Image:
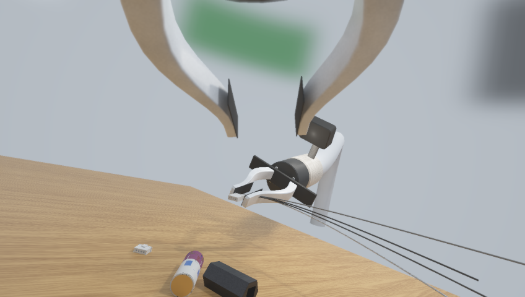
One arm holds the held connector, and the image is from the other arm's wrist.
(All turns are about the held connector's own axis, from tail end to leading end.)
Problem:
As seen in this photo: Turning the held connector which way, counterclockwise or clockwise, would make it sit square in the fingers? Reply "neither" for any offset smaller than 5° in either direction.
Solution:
clockwise

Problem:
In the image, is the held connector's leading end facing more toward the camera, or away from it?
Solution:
toward
